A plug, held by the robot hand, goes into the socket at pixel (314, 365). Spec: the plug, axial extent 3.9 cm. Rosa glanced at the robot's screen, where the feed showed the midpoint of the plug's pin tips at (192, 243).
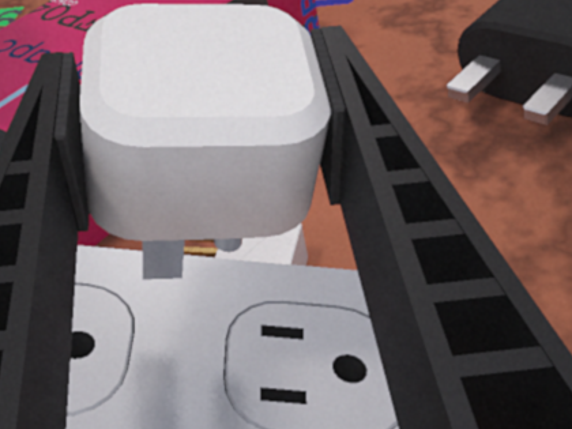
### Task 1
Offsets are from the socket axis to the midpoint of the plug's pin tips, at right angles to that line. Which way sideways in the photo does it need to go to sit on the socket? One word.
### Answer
right

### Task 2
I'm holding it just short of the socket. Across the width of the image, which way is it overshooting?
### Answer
To the left.

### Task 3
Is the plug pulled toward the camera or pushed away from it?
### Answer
pushed

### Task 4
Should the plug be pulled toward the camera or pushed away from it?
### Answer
pulled

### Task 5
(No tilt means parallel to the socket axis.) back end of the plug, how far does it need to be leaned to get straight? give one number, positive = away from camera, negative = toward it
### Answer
+8°

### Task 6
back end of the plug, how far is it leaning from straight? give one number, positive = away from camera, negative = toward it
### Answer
-8°

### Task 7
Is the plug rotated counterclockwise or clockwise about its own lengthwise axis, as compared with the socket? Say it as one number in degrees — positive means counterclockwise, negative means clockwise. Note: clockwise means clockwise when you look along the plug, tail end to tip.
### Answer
8

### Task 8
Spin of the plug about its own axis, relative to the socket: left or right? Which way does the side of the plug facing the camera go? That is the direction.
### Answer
Right
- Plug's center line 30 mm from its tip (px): (201, 108)
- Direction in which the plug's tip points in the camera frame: [-0.07, 0.75, 0.66]
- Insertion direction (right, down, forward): [-0.08, 0.83, 0.55]

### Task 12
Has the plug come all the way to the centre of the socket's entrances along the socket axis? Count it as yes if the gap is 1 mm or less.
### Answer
No
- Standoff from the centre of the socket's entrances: 14.3 mm
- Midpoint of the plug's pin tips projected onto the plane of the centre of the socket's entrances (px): (187, 304)
